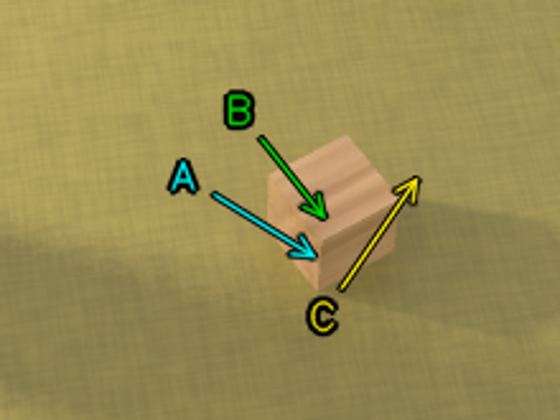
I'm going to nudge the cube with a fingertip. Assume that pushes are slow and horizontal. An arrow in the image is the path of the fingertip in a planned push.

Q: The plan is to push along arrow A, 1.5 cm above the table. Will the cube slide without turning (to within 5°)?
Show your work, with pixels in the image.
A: The push goes from (214, 194) to (313, 256).
In the image, it goes mostly right.
The center of mass is at (332, 213).
The push's line passes below the center of mass.
Pushing right, below the center of mass, turns it counterclockwise.
Answer: No.
